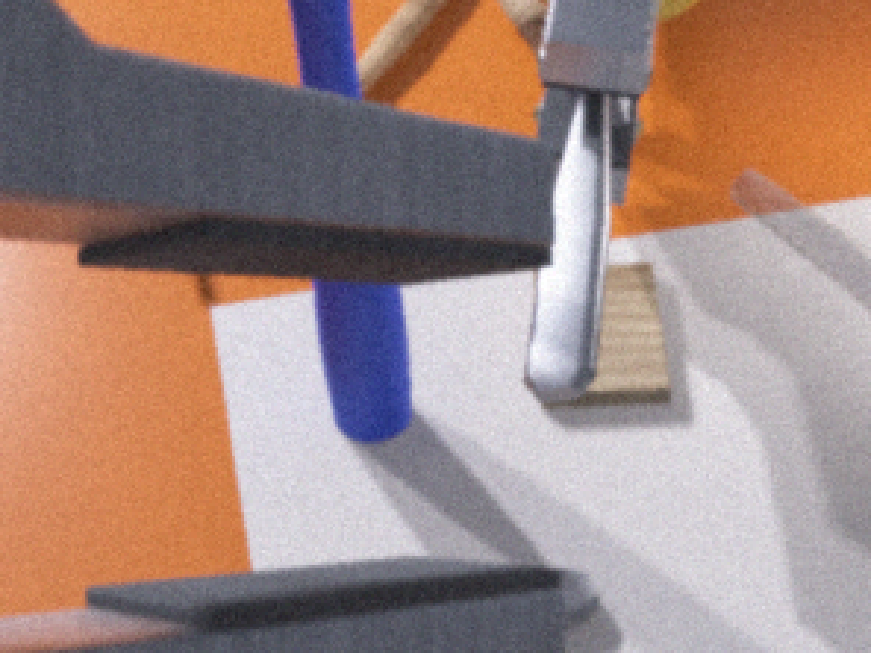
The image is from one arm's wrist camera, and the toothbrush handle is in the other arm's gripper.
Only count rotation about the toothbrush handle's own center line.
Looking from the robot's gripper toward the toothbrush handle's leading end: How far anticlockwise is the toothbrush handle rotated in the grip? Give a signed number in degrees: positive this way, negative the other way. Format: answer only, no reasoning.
-22
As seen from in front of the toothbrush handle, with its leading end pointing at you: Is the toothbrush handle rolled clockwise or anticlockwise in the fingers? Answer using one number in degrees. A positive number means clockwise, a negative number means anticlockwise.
-22
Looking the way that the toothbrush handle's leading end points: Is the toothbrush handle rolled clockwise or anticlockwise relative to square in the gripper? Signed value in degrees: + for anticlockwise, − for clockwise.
-22
